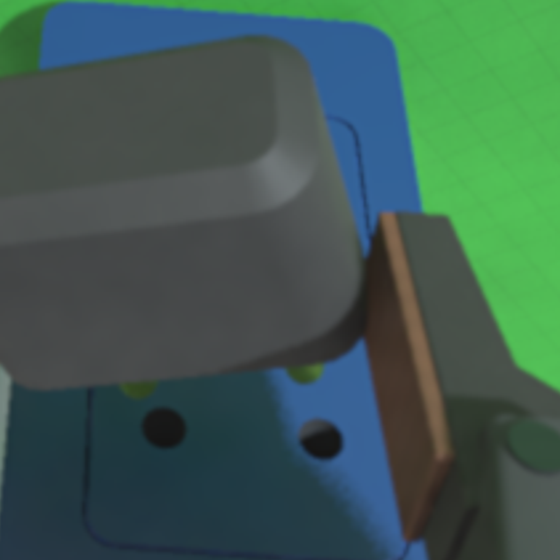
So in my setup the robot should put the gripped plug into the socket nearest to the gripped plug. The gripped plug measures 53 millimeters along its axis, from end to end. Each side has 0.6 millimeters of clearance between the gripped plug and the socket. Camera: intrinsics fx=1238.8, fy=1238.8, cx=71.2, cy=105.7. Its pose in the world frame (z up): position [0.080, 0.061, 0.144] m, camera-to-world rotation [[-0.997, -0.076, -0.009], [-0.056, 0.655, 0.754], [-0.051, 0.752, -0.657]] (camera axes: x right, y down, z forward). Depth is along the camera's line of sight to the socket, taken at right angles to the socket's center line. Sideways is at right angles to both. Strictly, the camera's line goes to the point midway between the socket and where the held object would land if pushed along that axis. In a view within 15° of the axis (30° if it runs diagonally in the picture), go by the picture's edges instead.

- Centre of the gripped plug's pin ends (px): (221, 375)
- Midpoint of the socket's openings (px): (242, 433)
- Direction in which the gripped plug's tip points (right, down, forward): [0.31, 0.54, 0.78]
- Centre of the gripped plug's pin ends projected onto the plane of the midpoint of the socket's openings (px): (206, 425)
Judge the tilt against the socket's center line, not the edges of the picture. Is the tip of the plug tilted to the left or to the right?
The tip is tilted to the right.
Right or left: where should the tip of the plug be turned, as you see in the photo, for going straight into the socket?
left
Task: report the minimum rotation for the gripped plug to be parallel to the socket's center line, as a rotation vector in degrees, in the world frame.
[7, 0, -21]
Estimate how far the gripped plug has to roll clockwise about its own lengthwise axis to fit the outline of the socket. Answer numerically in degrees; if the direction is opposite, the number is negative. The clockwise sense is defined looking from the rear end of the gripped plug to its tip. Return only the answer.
0
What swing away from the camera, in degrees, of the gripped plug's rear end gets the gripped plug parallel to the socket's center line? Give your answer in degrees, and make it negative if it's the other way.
14
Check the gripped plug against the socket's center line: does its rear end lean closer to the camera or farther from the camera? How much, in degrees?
Closer, 14 deg
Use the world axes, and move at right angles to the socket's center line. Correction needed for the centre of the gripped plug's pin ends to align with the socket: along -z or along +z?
+z
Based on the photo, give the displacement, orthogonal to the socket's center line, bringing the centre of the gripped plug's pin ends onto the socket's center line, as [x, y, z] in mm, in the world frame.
[-4.3, 0.0, 0.8]
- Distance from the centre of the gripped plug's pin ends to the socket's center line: 4 mm
